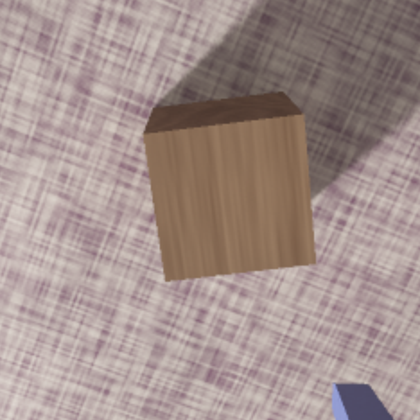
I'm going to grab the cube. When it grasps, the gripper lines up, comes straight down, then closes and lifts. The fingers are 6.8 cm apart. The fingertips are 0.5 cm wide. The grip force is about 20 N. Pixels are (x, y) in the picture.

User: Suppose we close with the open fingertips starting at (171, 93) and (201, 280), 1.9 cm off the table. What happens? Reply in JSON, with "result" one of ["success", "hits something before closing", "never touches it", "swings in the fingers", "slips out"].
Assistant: {"result": "success"}
